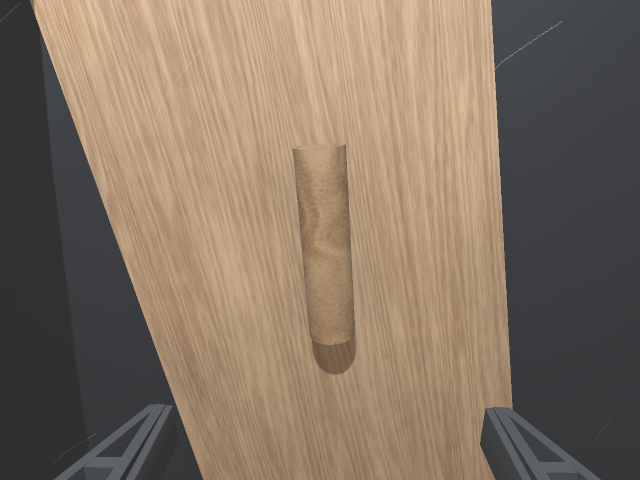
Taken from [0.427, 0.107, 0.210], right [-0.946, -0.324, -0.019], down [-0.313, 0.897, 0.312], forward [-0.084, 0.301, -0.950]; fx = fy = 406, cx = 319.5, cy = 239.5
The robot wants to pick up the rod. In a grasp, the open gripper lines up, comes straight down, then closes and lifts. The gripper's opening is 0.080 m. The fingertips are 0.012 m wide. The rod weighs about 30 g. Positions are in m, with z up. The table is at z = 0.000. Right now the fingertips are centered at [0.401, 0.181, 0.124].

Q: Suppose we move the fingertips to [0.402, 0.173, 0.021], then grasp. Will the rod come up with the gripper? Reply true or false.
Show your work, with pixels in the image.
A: Open fingertips: [251, 256] and [412, 256]
Their height above the table: 0.021 m
Way in: clear.
The fingers overlap it by 0.005 m from their tips.
They meet a corner or a slope.
That's too steep for friction to hold.
Answer: false
